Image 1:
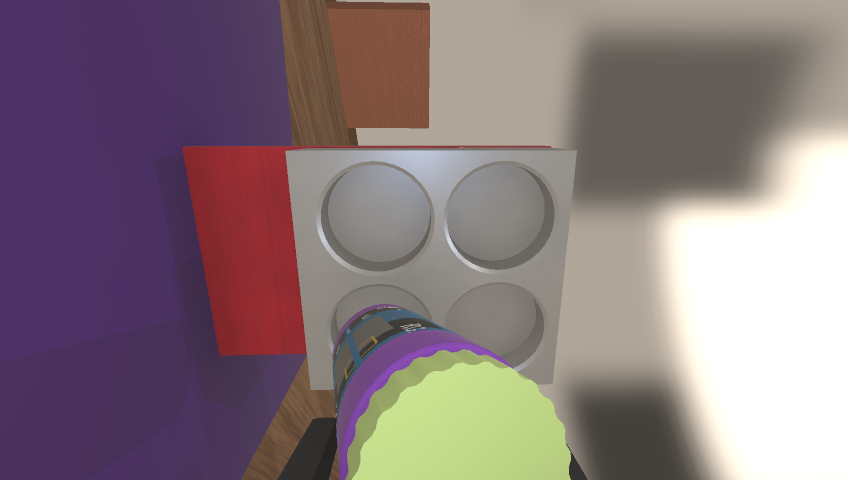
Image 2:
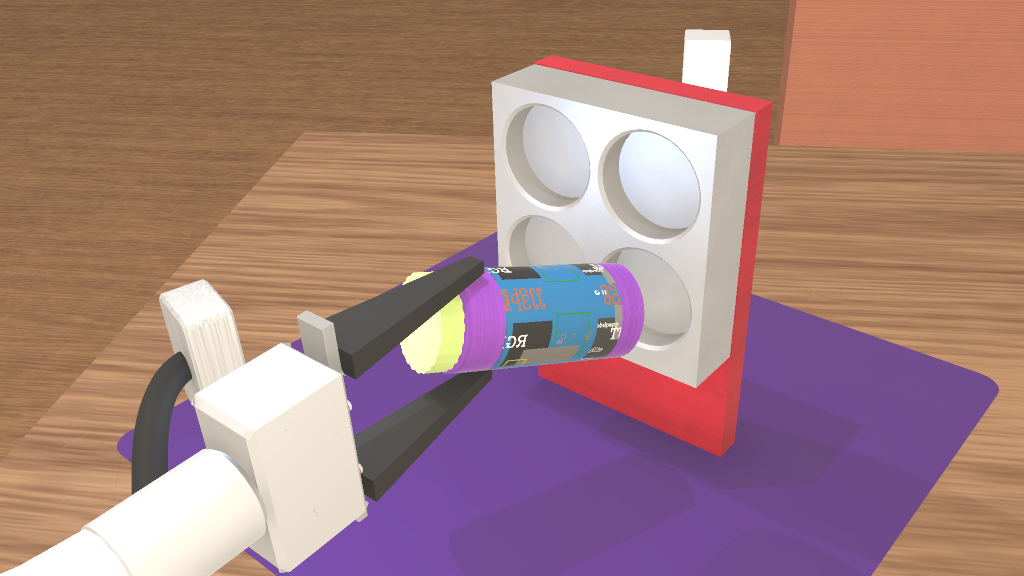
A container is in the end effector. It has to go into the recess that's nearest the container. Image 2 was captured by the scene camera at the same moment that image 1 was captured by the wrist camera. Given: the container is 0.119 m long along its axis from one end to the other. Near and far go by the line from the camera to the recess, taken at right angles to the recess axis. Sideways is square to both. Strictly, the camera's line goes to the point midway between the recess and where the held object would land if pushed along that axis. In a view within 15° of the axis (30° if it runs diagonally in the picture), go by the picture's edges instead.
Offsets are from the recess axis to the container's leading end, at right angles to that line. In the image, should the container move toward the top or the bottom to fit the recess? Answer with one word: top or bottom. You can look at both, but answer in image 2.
bottom
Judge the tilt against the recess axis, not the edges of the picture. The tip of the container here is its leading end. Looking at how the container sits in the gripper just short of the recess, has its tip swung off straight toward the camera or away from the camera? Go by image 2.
Its tip has swung 2.7° toward the camera.
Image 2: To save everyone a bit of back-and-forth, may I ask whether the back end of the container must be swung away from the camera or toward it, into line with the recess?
Toward
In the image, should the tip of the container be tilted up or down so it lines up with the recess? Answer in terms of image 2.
up
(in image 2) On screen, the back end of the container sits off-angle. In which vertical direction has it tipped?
Up
